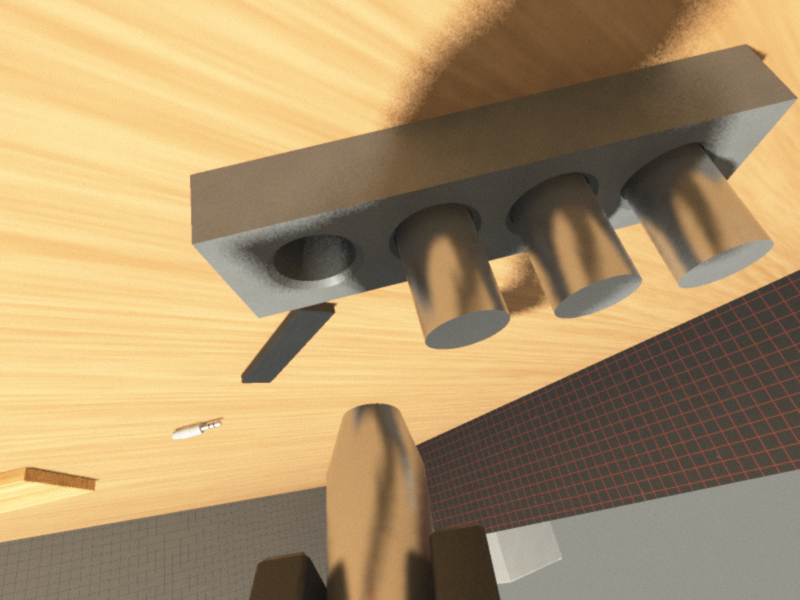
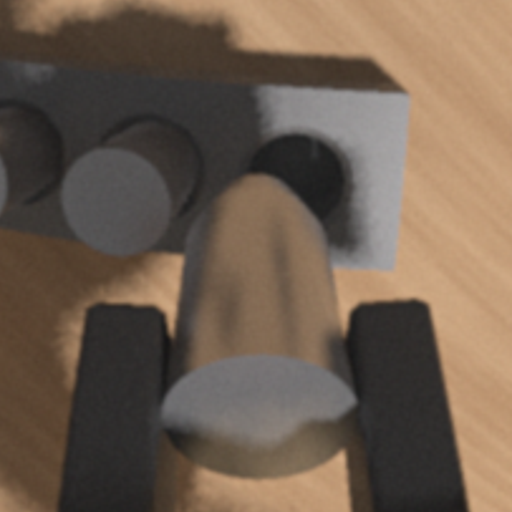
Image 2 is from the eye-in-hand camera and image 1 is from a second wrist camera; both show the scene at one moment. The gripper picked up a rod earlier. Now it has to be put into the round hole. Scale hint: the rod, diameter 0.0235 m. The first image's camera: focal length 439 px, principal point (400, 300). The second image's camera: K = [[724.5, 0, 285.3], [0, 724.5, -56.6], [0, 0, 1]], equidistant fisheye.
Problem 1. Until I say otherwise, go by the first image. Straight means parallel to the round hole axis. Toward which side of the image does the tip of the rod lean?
Right
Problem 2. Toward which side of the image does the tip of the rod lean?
Right
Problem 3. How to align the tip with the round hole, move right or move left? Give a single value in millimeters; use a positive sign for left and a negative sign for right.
7
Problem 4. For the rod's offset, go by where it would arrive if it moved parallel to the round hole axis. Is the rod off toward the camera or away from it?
away
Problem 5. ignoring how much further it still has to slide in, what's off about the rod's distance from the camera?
it's too far
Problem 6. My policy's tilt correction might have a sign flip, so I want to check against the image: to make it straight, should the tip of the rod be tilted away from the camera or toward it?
The tip should be tilted toward the camera.
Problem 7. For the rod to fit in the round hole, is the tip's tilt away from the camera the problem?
Yes
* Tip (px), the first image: (371, 417)
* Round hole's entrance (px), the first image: (316, 264)
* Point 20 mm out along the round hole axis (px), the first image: (327, 324)
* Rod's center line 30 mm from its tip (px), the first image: (381, 546)
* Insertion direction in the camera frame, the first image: [-0.23, -0.86, 0.45]
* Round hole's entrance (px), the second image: (295, 182)
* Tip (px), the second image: (255, 211)
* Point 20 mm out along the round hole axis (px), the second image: (292, 204)
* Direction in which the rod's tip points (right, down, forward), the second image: [-0.05, -0.16, 0.99]
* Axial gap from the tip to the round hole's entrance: 46 mm
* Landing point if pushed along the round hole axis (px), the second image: (271, 158)
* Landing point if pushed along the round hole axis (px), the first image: (340, 269)
